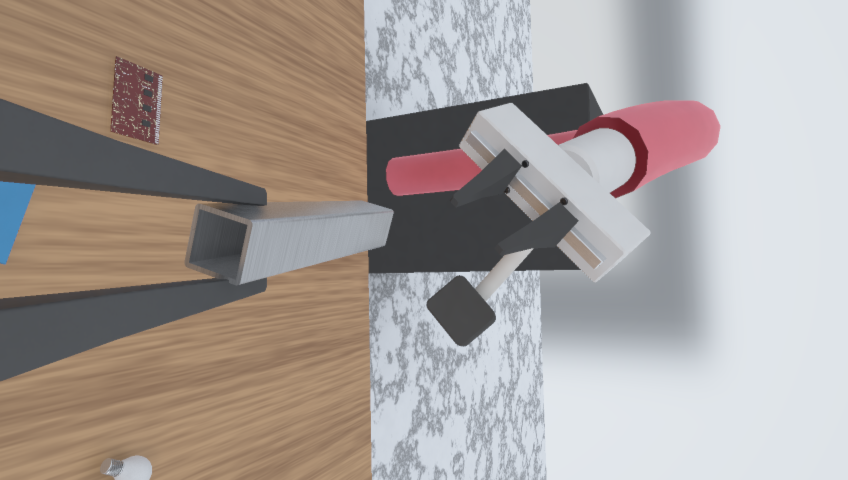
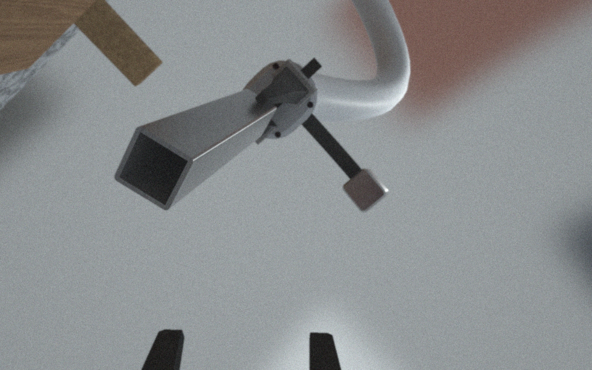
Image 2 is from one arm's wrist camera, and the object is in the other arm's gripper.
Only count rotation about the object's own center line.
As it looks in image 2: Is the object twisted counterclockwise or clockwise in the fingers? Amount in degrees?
Counterclockwise, 17°

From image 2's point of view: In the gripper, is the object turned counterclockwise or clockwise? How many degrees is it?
Counterclockwise, 17°

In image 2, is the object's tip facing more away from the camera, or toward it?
Toward
